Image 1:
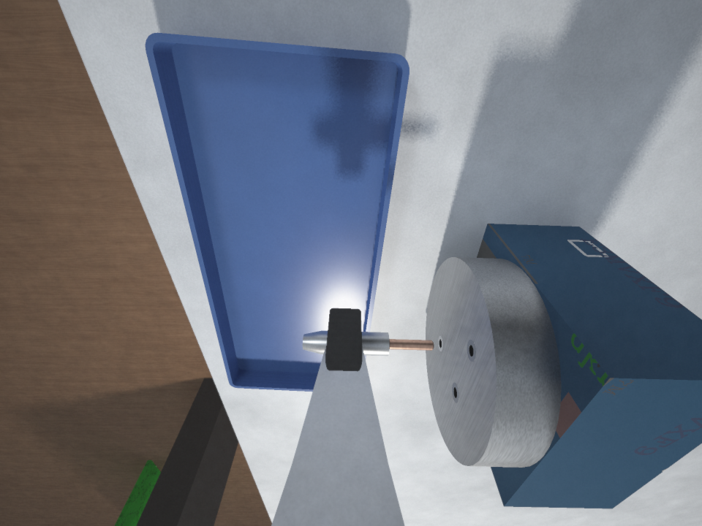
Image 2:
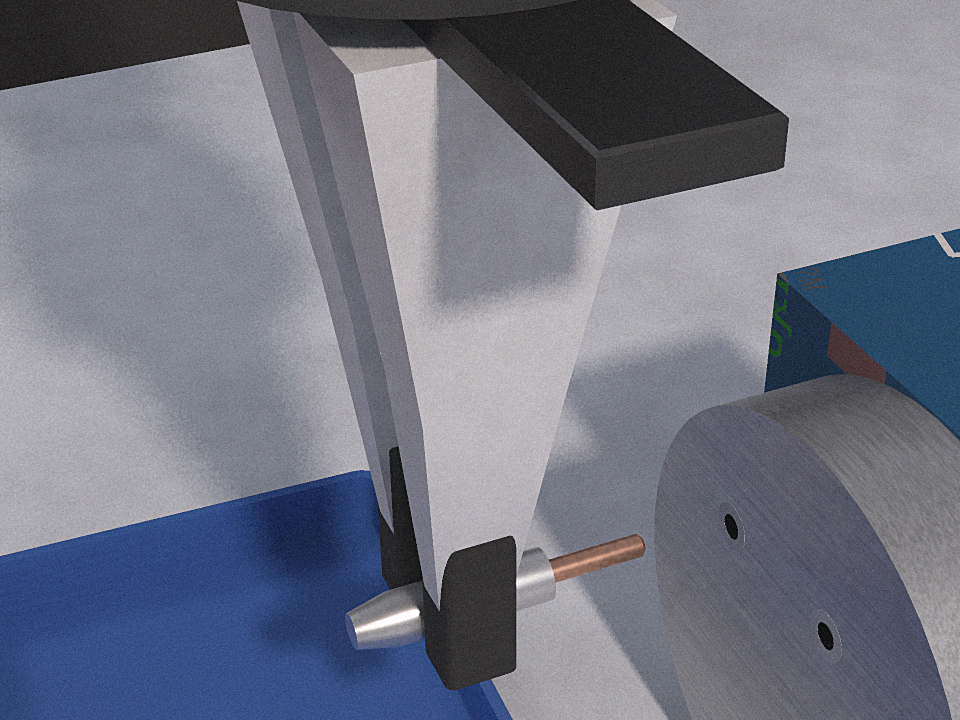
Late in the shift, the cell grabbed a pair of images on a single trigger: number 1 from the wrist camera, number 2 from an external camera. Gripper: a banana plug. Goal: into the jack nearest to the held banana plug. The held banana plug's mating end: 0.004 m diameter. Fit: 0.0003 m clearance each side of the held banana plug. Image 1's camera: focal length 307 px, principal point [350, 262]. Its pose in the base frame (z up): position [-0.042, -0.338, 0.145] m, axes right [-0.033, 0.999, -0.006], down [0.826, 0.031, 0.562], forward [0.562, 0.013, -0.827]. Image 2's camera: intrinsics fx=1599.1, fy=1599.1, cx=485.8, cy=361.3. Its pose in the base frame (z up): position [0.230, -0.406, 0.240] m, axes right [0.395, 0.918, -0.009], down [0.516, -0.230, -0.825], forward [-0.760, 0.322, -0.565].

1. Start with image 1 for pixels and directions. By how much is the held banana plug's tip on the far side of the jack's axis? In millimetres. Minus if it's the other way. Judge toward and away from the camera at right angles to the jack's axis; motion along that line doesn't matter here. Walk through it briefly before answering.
Image 1: leading end at [432, 345], jack at [471, 350]
Image 2: leading end at [641, 544], jack at [731, 526]
Let g be the gap along the axis, d the offset away from image 1's camera, and s the offset downward in image 1
s ≈ -1.7 mm
In image 1 it looks 14.2 mm out along the axis: 0.93 g + 0.37 d = 14.2
In image 2 it looks -1.5 mm across the axis (down is positive): 1.0 d - 0.07 s = -1.5
Solving: g = 15.9 mm, d = -1.6 mm
Answer: -1.6
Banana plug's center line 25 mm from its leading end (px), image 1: [370, 343]
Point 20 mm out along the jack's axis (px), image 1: [421, 349]
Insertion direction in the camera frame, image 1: [1.00, 0.03, 0.01]
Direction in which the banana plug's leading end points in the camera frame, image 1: [1.00, 0.03, 0.01]
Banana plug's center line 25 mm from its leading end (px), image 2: [505, 585]
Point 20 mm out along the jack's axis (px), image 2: [626, 558]
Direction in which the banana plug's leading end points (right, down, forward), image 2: [0.92, -0.23, 0.32]
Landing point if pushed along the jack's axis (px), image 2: [724, 519]
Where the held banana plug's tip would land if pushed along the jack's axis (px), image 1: [472, 346]
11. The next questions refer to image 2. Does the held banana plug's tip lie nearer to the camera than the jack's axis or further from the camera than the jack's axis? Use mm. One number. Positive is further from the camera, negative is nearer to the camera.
1.8
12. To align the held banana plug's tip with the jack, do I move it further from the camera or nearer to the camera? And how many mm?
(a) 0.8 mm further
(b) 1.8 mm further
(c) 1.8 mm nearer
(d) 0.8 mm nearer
c
